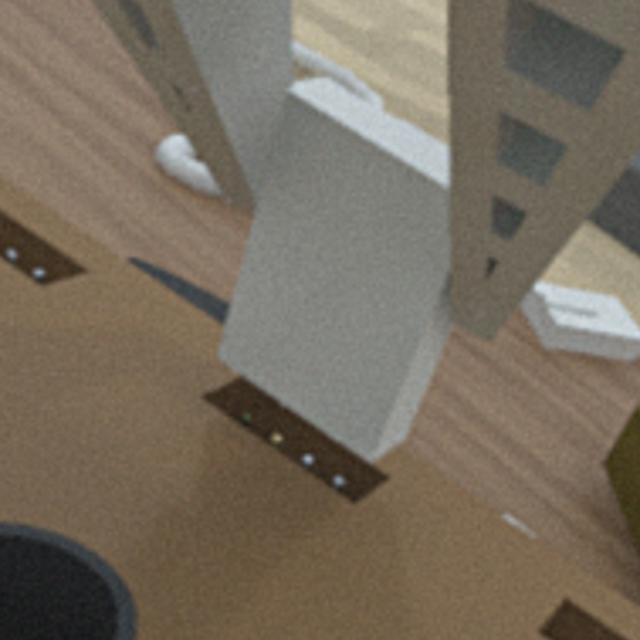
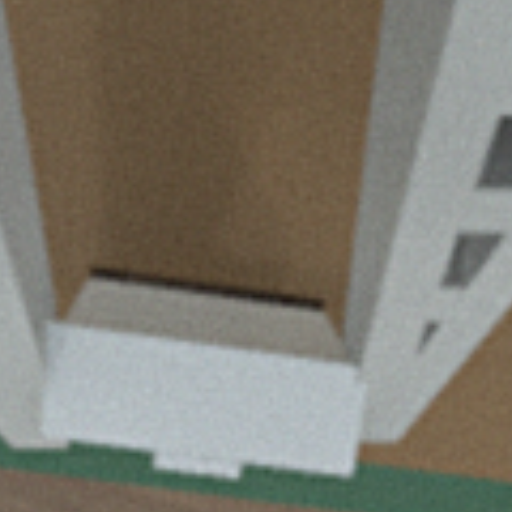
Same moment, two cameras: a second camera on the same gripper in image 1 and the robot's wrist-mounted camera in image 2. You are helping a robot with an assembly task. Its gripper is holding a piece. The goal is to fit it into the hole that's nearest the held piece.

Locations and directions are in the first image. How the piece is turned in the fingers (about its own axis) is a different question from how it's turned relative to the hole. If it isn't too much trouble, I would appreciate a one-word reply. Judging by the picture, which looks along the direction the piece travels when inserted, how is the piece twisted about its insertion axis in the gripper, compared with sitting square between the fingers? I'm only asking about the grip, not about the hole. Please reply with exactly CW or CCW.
CW
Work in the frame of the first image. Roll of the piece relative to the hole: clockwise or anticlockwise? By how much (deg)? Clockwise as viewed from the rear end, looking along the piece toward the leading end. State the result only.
0°
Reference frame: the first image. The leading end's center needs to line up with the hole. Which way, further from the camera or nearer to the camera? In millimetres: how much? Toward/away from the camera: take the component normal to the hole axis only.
0.1 mm further
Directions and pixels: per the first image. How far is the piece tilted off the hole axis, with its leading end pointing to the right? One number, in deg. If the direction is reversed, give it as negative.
0
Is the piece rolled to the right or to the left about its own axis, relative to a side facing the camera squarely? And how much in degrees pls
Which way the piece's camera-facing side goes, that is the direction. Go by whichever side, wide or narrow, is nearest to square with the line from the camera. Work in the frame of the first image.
25° left
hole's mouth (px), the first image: (296,437)
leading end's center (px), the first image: (310,401)
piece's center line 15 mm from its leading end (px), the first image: (354,272)
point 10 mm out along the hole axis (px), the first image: (323,359)
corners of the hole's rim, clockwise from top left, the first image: (199,396), (242,375), (391,477), (354,504)
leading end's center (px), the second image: (202,336)
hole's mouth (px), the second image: (204,328)
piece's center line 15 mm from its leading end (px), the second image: (203,367)
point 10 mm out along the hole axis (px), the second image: (204,346)
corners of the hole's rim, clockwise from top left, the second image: (90,265), (325,299), (312,387), (84,356)
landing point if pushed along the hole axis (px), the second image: (202,328)
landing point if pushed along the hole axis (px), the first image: (297,438)
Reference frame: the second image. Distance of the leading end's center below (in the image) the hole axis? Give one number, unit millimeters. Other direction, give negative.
0.0
